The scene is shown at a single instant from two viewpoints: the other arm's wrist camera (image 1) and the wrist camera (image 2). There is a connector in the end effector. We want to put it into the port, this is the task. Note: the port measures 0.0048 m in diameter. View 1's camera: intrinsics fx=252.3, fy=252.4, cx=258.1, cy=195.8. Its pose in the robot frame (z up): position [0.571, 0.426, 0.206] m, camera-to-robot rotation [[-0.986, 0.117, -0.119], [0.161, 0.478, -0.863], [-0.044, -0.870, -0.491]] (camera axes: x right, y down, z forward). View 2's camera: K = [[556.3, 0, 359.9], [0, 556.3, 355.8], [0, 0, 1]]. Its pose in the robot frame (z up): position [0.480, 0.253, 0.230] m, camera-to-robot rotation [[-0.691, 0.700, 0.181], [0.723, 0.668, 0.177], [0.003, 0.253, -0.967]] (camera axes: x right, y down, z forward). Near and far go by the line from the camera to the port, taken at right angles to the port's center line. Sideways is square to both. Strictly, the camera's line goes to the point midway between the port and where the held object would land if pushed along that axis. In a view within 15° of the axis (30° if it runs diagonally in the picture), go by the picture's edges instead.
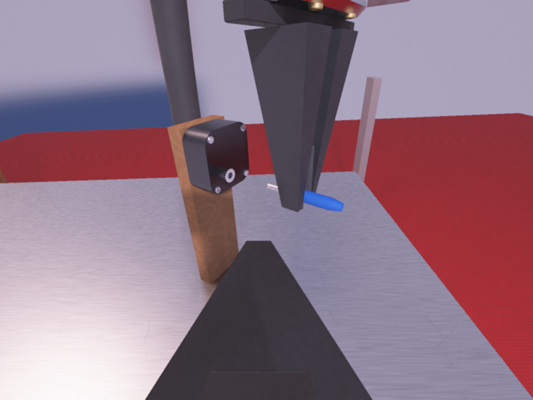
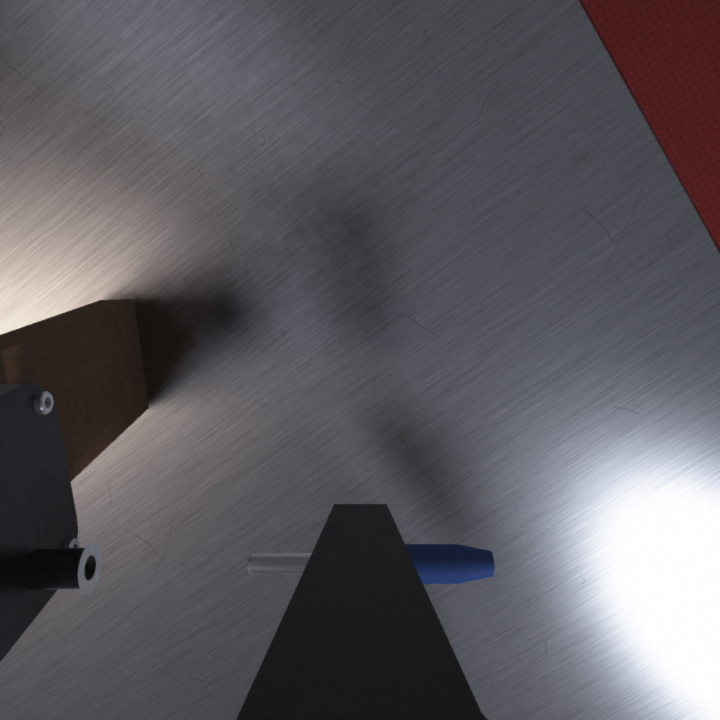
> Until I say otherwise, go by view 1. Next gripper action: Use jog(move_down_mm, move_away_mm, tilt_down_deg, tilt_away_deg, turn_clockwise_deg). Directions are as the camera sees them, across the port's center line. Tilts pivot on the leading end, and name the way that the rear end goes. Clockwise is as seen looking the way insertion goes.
jog(0.2, 0.1, -1, 2, 0)
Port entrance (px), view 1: [230, 175]
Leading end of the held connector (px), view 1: [268, 185]
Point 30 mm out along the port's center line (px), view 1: [265, 185]
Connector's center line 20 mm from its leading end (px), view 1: [295, 193]
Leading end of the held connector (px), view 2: [248, 563]
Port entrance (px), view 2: [90, 567]
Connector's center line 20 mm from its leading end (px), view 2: [348, 563]
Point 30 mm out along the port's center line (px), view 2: [239, 563]
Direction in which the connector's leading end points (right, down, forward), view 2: [-1.00, 0.00, 0.00]
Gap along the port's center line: 32.0 mm
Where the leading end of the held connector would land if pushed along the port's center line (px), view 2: [89, 568]
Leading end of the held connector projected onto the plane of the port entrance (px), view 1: [230, 175]
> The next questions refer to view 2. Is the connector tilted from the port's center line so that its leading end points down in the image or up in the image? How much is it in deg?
2 deg up
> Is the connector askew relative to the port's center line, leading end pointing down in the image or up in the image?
Up
